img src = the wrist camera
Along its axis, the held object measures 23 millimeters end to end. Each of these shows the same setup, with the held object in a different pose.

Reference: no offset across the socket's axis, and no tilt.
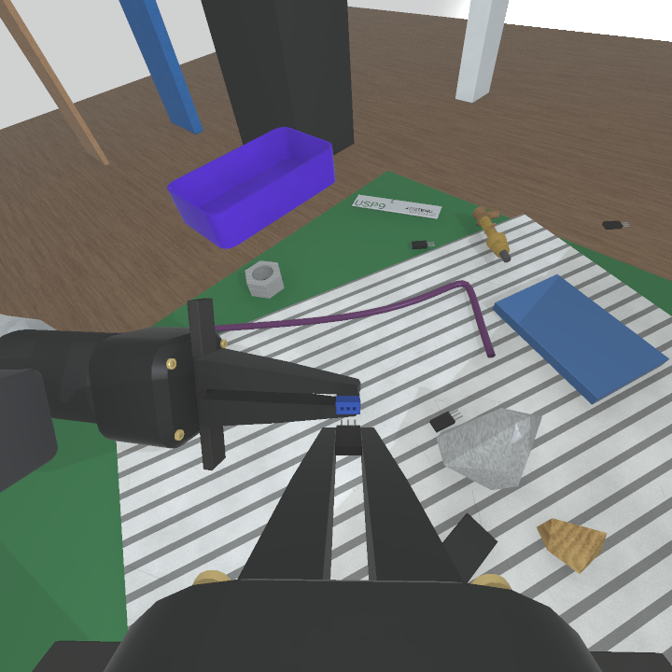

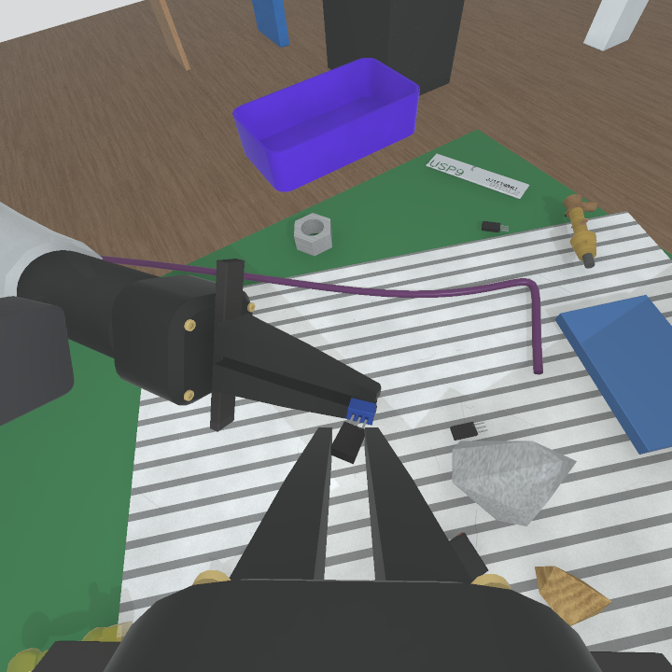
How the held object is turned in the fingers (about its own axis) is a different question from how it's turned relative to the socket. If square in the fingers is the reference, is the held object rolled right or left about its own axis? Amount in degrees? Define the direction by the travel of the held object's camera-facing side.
14° right

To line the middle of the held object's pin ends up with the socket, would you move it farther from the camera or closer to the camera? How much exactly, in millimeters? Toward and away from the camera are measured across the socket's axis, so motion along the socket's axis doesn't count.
0.1 mm closer

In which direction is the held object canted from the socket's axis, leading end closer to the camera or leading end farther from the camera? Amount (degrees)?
4° closer

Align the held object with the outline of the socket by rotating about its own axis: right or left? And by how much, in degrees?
4° left
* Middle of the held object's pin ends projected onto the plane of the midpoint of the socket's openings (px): [360, 417]

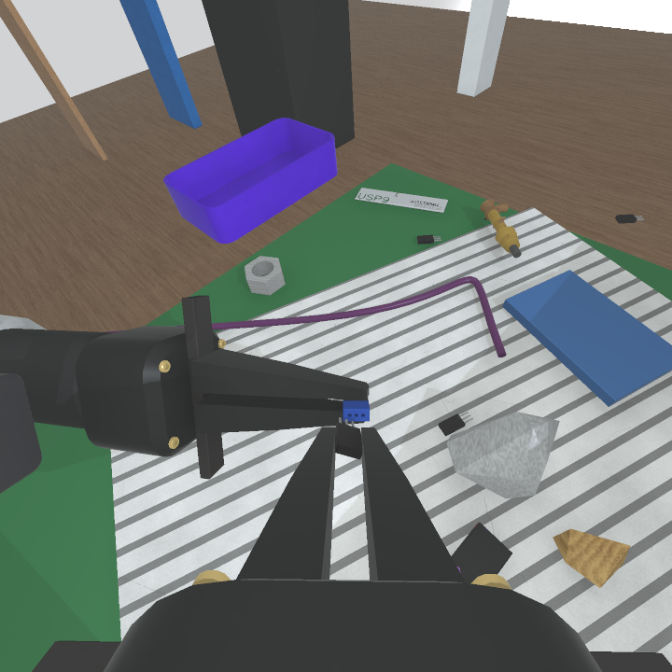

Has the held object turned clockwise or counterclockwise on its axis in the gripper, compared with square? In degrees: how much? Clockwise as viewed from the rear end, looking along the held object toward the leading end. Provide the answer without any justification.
19° clockwise

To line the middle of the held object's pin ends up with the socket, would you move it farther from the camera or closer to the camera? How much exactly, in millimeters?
1.6 mm closer

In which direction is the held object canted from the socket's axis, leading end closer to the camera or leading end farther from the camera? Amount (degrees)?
1° closer

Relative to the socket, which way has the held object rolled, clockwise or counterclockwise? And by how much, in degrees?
19° clockwise
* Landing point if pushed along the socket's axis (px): [346, 419]

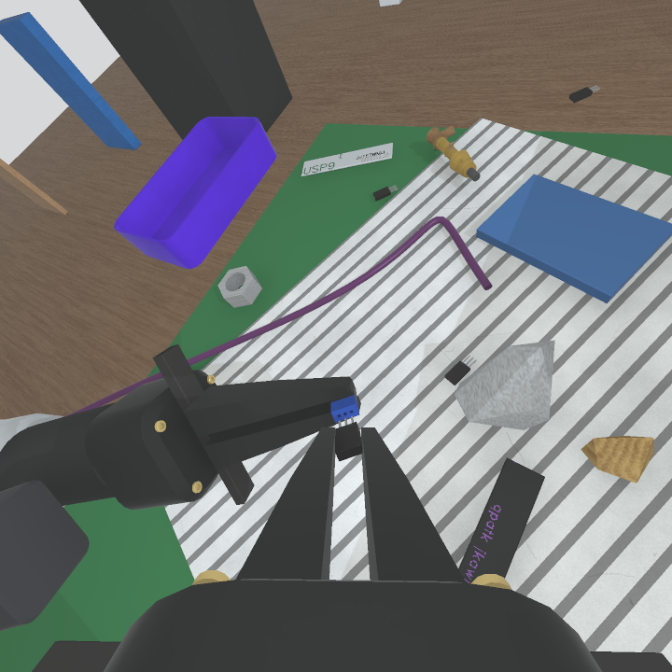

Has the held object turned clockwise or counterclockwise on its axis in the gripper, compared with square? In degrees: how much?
19° counterclockwise

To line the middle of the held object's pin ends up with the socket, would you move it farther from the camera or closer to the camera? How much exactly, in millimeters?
0.1 mm farther

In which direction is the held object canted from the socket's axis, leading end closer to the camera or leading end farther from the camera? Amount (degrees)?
3° farther

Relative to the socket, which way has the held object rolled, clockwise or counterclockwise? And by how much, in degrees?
0°
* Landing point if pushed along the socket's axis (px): [345, 413]

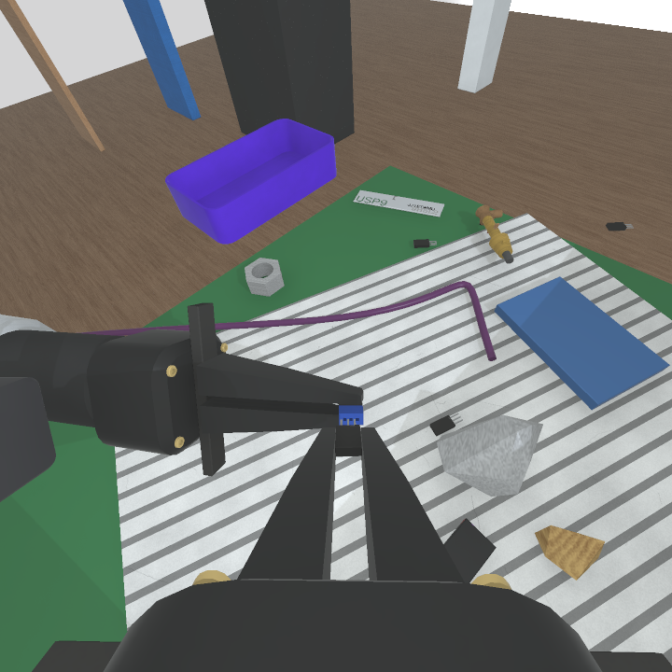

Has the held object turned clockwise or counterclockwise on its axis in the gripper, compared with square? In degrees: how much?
2° counterclockwise

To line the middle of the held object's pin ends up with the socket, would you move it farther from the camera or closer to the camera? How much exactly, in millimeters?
4.3 mm farther

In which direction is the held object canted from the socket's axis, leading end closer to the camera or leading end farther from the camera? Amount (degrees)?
0°

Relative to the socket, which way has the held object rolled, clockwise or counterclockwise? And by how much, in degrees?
3° counterclockwise
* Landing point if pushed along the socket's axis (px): [347, 410]

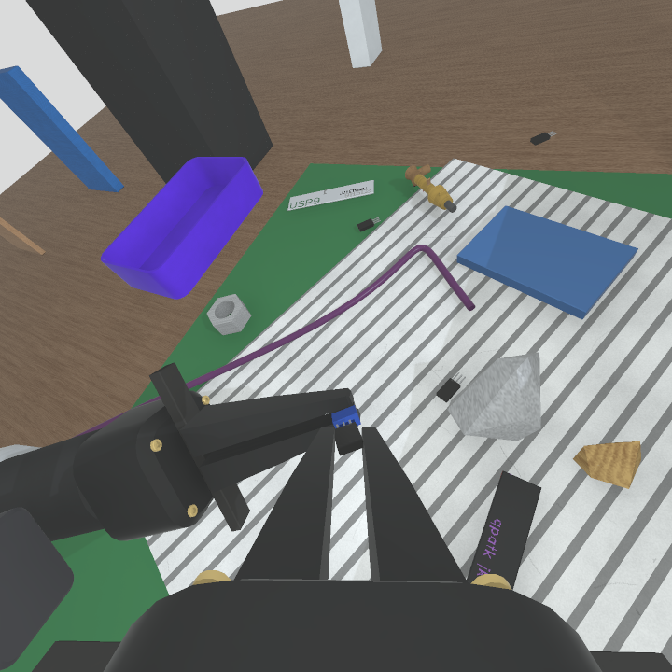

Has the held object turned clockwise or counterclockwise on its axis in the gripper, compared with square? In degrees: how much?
18° counterclockwise

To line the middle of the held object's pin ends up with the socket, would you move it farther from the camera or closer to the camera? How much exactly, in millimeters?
2.5 mm farther

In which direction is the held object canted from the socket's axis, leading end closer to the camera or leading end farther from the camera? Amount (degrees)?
6° farther

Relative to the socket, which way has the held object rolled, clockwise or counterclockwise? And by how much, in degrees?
3° clockwise
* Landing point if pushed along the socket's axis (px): [342, 418]

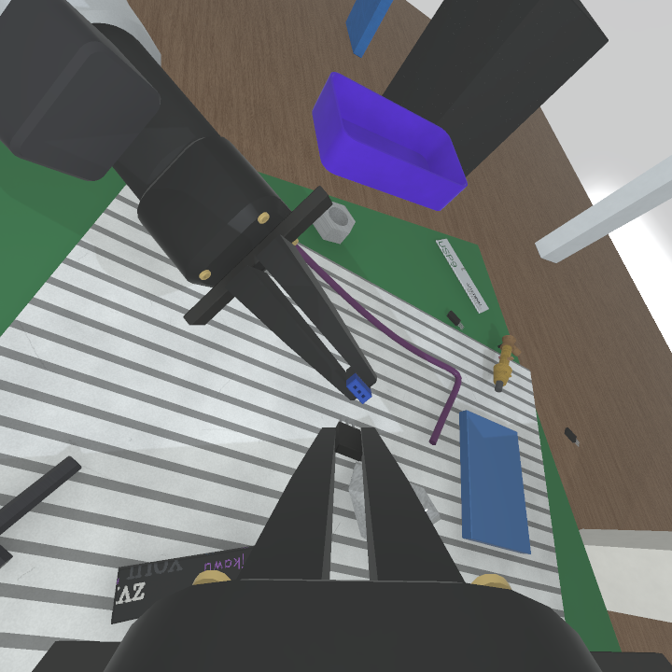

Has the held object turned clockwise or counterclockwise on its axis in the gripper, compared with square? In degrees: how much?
25° clockwise

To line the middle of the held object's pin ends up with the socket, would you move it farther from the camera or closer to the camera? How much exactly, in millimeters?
7.0 mm closer

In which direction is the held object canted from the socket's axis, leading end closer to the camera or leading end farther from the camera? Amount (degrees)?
3° closer

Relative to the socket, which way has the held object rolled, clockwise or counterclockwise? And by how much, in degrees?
24° counterclockwise
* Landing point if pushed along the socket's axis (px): [346, 408]

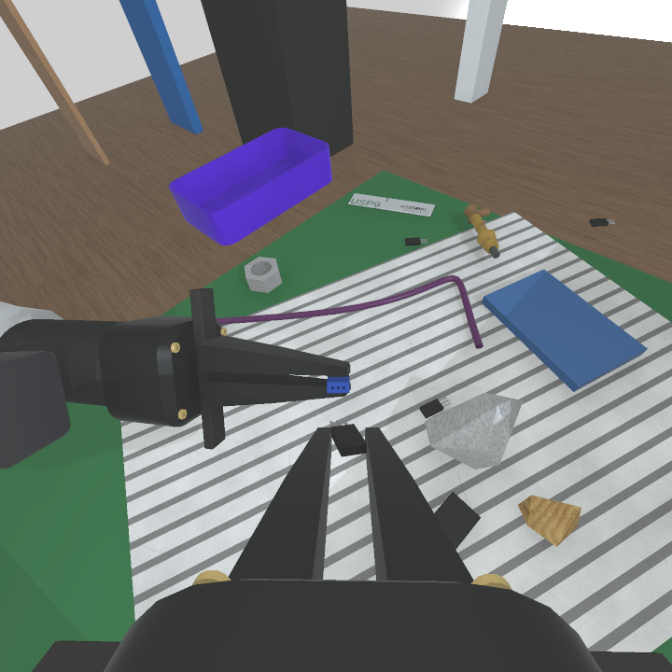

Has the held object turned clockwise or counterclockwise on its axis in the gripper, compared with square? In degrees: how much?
0°

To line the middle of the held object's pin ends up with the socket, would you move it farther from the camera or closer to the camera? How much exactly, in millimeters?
4.1 mm closer

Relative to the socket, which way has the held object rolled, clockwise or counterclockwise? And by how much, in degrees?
0°
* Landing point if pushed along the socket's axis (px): [338, 396]
